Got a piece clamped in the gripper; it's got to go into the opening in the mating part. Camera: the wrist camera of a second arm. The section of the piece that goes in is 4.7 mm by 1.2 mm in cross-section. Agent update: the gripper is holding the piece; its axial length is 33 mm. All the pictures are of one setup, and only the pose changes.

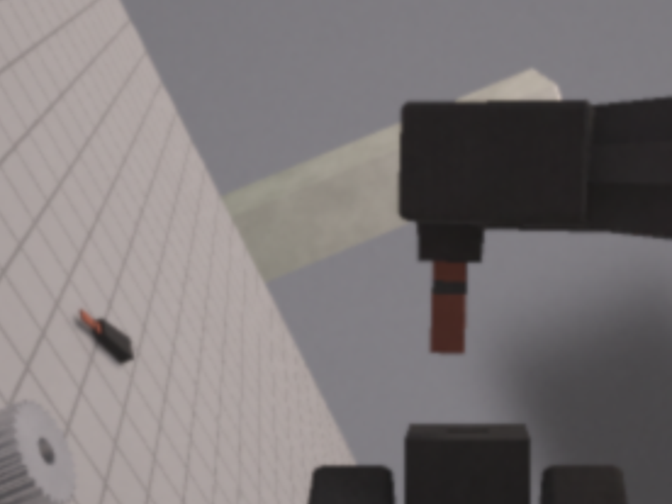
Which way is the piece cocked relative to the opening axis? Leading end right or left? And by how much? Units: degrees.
Left, 2 degrees
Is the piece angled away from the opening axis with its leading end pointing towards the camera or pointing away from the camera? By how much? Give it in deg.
0 degrees
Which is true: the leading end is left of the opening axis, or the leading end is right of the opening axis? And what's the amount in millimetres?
Left, 3 mm
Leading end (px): (447, 353)
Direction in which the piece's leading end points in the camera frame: [-0.03, 1.00, 0.03]

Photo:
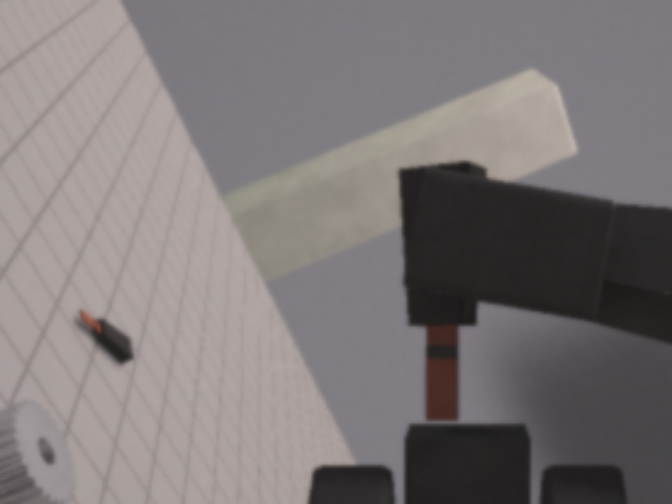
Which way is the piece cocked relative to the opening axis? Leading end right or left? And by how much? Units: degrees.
0 degrees
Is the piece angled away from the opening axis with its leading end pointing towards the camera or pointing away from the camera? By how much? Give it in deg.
Towards, 7 degrees
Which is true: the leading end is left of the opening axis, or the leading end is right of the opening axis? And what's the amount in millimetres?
Left, 3 mm
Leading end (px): (441, 421)
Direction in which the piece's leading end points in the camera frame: [0.00, 1.00, -0.09]

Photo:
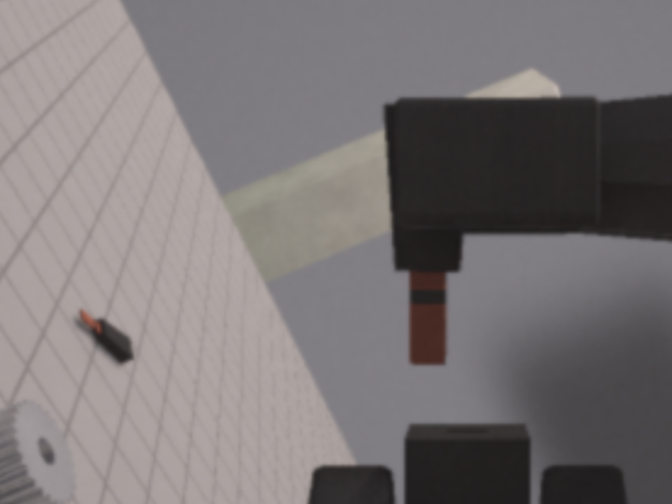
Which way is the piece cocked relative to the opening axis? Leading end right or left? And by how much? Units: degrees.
0 degrees
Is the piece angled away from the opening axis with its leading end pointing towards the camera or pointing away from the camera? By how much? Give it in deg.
Away, 6 degrees
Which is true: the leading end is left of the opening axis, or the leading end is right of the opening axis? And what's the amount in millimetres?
Left, 5 mm
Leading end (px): (427, 364)
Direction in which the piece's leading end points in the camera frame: [-0.01, 0.99, 0.14]

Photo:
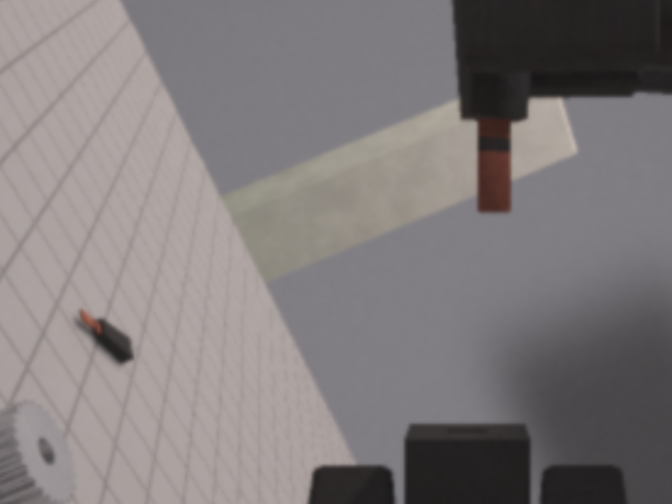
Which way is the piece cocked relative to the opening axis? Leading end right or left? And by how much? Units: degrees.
0 degrees
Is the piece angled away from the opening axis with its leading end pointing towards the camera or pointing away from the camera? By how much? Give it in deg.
0 degrees
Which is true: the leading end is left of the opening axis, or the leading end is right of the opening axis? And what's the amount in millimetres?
Right, 3 mm
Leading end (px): (493, 212)
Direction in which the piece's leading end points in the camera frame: [0.00, 1.00, 0.02]

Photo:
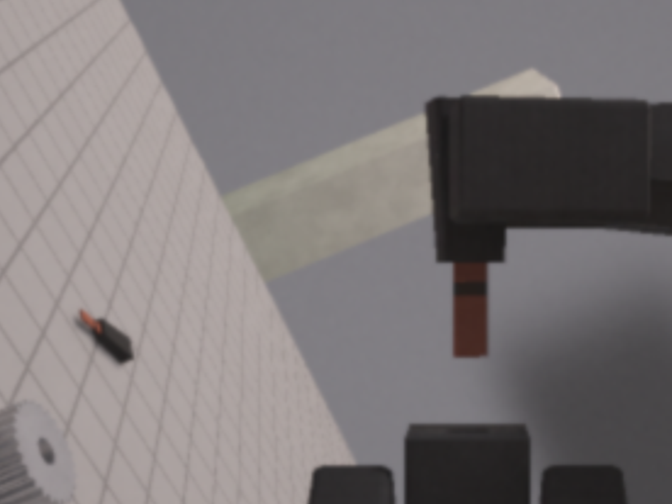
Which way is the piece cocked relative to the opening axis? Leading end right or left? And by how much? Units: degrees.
0 degrees
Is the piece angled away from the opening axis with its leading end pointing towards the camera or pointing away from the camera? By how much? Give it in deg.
0 degrees
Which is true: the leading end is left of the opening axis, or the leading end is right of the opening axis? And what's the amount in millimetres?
0 mm
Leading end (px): (470, 357)
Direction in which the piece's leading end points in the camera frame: [0.00, 1.00, 0.03]

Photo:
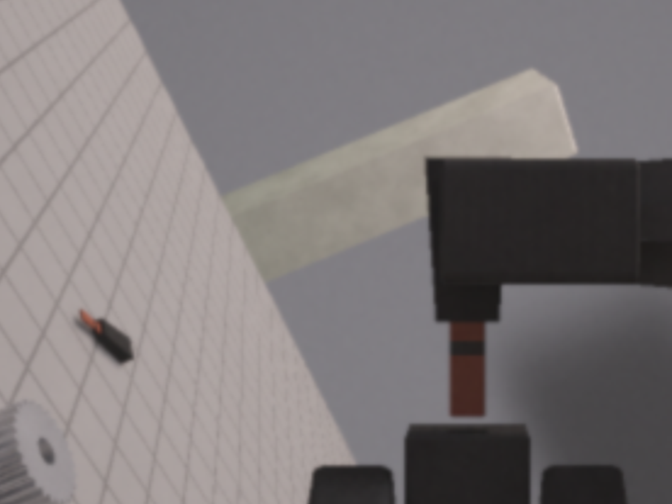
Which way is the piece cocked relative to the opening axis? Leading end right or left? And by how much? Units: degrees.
0 degrees
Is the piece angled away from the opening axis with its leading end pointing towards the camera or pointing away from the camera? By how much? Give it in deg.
0 degrees
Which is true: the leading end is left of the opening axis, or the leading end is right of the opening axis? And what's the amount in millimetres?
0 mm
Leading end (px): (467, 416)
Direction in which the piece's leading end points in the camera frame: [0.00, 1.00, 0.03]

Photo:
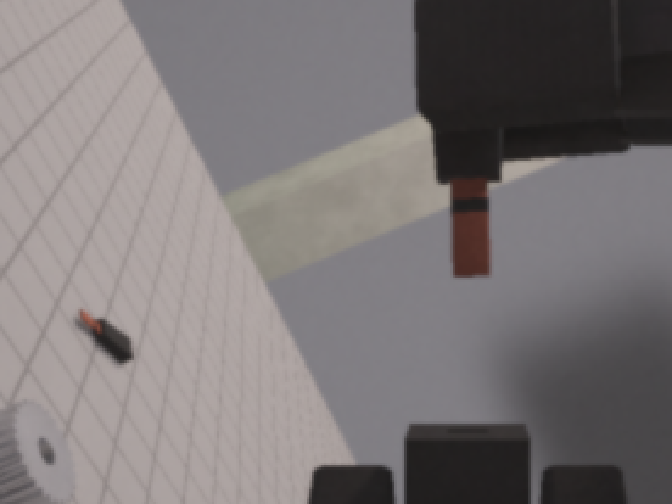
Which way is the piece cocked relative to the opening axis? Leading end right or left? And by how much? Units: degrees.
Right, 2 degrees
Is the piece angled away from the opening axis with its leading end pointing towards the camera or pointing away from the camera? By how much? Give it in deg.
Towards, 7 degrees
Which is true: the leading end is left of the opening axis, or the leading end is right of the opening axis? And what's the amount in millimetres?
Right, 1 mm
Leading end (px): (471, 276)
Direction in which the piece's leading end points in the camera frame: [0.03, 0.99, -0.10]

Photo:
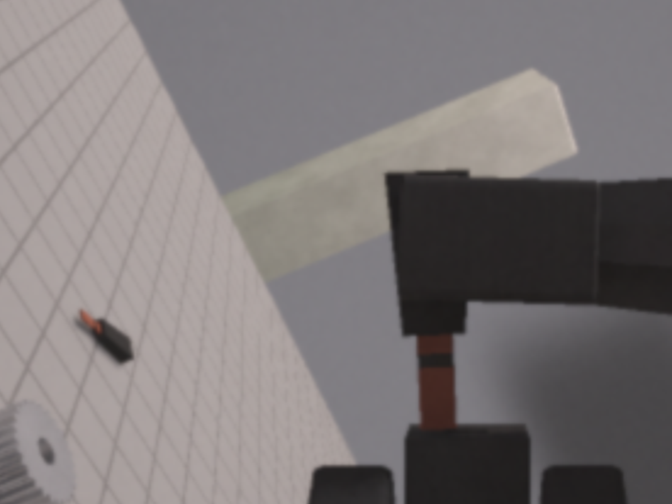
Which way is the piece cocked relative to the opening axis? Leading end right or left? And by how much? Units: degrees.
Right, 2 degrees
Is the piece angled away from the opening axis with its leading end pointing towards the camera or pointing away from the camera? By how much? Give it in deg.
Away, 1 degree
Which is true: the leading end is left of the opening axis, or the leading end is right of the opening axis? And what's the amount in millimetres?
Left, 4 mm
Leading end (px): (438, 428)
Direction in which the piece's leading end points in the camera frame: [0.04, 1.00, 0.05]
